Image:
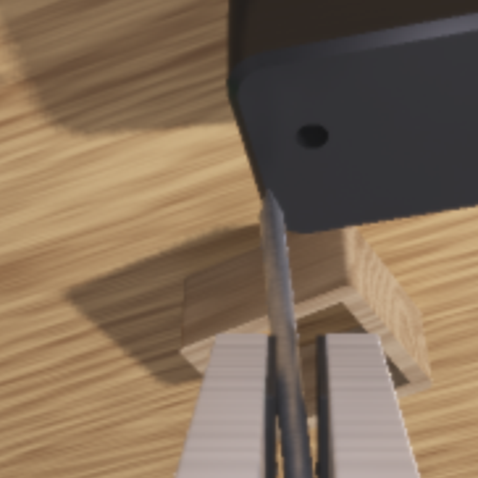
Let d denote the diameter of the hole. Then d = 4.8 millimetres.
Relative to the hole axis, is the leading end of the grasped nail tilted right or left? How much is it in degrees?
3.3 deg left
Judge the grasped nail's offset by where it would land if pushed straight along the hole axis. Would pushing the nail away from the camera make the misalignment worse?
Yes
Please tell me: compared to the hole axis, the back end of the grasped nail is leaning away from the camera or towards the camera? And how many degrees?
0.5 deg away
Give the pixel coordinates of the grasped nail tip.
[268, 190]
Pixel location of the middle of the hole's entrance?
[312, 136]
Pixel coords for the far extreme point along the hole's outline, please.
[312, 148]
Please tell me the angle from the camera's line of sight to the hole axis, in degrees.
42.4
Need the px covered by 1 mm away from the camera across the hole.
5.2
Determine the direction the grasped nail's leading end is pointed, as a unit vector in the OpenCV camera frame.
[-0.10, -0.66, 0.75]
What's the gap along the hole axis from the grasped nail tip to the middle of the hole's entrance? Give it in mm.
1.6 mm
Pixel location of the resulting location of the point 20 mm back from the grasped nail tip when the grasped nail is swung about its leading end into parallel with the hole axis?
[270, 296]
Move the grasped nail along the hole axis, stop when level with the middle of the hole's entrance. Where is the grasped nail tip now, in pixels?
[268, 182]
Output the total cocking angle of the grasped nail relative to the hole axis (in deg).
3.4
